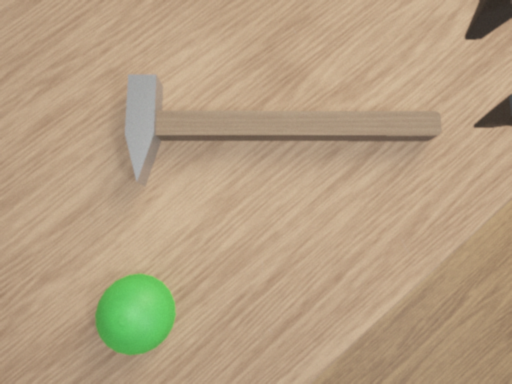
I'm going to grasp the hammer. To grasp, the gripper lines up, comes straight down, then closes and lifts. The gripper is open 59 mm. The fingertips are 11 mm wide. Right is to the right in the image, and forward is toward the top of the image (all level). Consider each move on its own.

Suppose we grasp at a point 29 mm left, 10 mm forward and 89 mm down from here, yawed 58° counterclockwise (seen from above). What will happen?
A finger hits the hammer on the way in.

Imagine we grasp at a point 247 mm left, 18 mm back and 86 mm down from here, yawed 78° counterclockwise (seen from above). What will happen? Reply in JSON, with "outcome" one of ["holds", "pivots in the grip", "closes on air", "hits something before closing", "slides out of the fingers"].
{"outcome": "holds"}

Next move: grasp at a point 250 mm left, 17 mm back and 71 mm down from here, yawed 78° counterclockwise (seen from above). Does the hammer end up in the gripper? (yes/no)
no

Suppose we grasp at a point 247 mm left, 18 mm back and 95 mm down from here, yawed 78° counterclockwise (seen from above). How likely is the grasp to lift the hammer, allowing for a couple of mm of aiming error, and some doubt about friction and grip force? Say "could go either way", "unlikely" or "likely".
likely

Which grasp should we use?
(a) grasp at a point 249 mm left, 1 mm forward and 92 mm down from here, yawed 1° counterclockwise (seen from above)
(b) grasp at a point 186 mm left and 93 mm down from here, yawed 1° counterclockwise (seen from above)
(b)

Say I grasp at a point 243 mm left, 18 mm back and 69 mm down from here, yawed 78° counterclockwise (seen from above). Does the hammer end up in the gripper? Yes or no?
No

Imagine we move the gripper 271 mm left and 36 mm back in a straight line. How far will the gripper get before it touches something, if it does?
All the way

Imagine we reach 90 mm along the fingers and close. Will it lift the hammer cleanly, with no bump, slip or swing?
No

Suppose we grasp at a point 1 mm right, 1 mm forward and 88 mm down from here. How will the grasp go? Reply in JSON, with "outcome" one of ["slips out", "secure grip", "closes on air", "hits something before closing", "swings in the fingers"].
{"outcome": "swings in the fingers"}

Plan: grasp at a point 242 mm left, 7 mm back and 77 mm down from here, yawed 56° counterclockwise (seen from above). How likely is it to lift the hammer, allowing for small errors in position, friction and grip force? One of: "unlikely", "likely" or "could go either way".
could go either way
